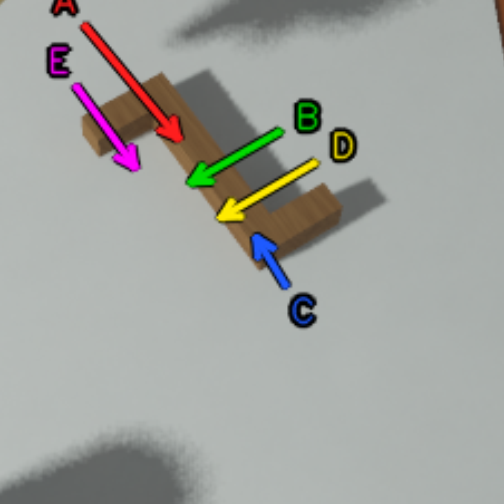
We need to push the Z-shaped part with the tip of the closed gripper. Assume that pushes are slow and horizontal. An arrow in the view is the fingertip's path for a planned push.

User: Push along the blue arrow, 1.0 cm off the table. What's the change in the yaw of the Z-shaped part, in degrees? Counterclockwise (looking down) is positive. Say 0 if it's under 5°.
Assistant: 0
